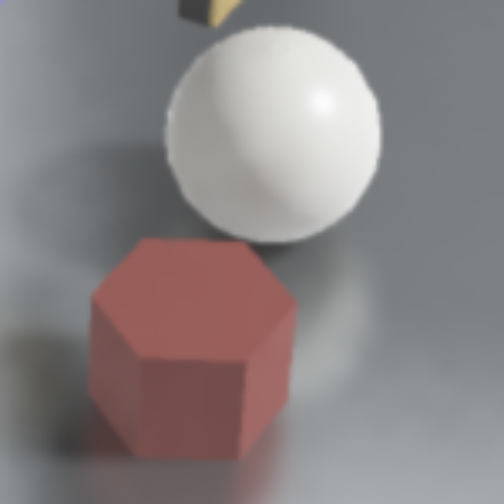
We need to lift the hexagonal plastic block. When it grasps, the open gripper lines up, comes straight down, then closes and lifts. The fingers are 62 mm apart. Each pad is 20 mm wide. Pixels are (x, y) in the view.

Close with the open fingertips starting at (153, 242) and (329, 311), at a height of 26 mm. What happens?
It slips out as the fingers close.
